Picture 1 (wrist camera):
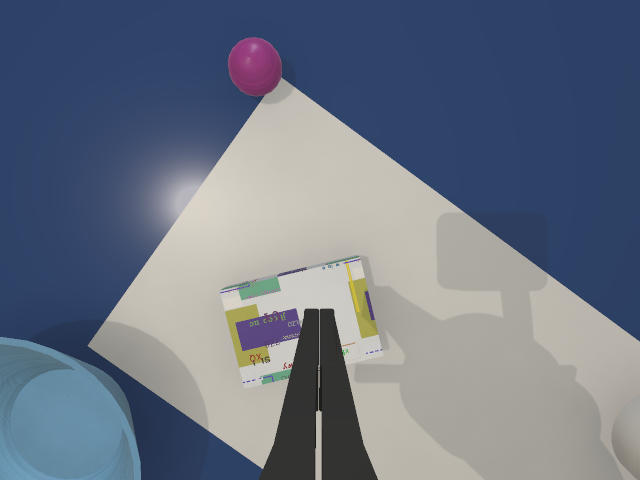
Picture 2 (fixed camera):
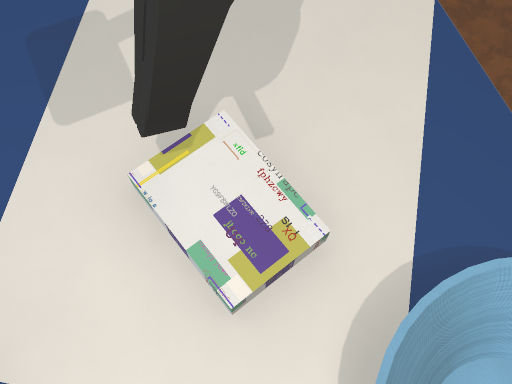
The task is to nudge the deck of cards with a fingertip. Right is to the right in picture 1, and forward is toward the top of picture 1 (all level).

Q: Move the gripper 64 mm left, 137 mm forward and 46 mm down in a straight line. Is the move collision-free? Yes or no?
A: Yes
